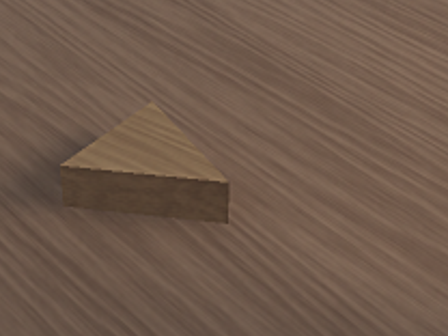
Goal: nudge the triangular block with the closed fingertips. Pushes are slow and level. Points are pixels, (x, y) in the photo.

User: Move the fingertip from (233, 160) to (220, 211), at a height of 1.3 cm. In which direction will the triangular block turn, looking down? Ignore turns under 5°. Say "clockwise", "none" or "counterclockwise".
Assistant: clockwise
